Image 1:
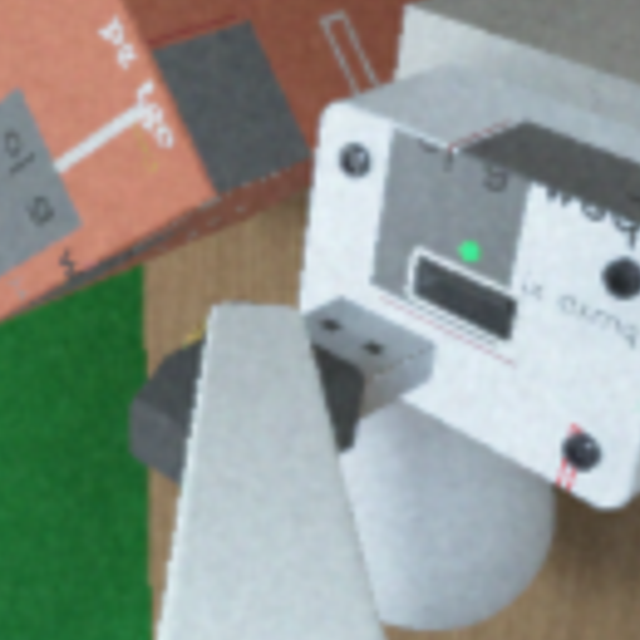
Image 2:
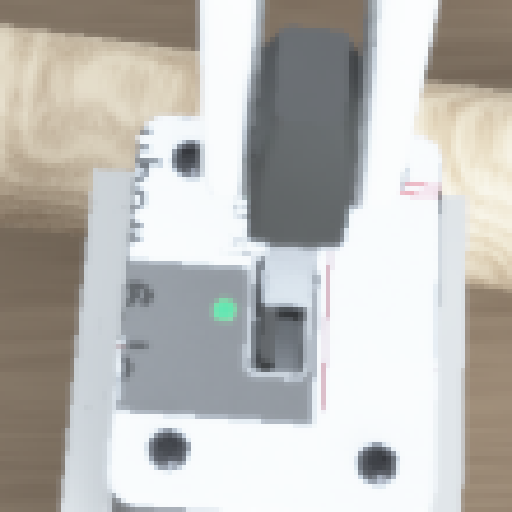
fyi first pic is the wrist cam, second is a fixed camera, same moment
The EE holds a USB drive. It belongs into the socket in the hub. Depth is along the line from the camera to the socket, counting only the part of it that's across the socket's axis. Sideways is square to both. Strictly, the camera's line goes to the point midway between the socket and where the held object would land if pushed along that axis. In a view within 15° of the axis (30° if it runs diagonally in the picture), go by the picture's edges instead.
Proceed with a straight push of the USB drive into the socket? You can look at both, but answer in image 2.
Yes. It's lined up and straight, so slide it straight in.
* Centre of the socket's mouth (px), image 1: (463, 297)
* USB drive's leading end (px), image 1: (386, 336)
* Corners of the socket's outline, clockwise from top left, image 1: (417, 251), (519, 299), (510, 344), (410, 294)
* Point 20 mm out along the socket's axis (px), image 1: (334, 362)
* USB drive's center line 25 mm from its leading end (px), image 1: (208, 428)
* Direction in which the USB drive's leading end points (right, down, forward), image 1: [0.76, -0.33, 0.56]
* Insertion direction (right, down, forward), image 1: [0.76, -0.33, 0.56]
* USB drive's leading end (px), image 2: (289, 251)
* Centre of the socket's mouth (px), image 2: (279, 314)
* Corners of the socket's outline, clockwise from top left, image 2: (256, 256), (309, 260), (303, 374), (249, 370)
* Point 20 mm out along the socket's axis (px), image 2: (294, 207)
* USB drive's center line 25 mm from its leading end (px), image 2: (308, 105)
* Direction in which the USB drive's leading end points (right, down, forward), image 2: [-0.10, 0.57, 0.81]
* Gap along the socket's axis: 12.2 mm
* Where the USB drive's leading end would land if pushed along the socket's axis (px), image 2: (280, 315)
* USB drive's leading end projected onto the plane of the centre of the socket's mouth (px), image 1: (462, 297)
